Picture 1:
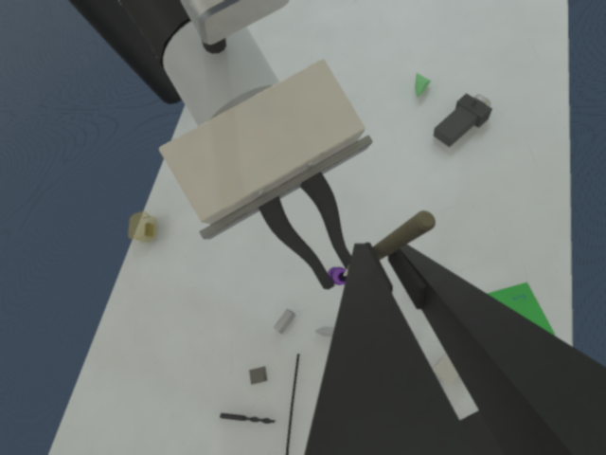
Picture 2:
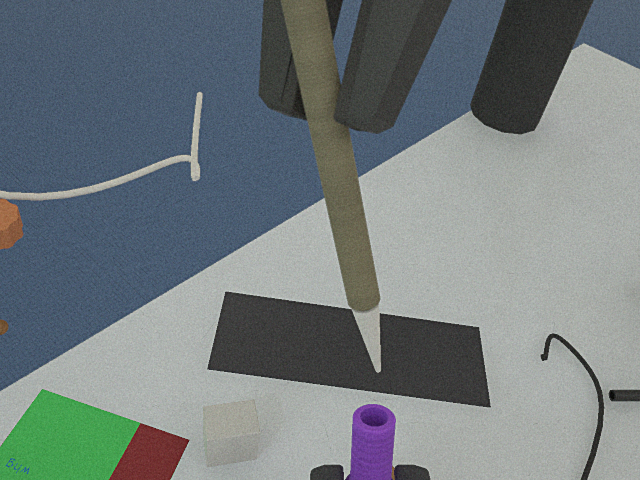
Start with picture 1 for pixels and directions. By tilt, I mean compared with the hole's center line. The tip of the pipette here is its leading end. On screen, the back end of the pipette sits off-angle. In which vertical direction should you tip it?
Down

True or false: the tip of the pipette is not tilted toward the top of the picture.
True

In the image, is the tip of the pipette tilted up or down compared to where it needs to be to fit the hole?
down

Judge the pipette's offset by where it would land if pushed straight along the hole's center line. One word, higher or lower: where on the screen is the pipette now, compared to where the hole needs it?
higher

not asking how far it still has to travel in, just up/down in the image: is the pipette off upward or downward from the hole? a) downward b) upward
b

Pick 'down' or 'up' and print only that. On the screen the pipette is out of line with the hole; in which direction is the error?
up

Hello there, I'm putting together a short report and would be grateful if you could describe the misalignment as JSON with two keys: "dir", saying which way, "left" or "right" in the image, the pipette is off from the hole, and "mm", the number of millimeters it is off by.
{"dir": "left", "mm": 1}

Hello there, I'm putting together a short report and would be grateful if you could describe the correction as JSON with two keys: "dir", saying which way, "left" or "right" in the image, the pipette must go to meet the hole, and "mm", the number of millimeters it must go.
{"dir": "right", "mm": 1}

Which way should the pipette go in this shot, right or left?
It should go right.

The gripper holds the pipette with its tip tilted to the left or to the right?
The tip is tilted to the left.

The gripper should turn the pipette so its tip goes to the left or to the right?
So the tip goes to the right.

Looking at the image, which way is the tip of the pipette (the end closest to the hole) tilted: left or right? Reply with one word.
left
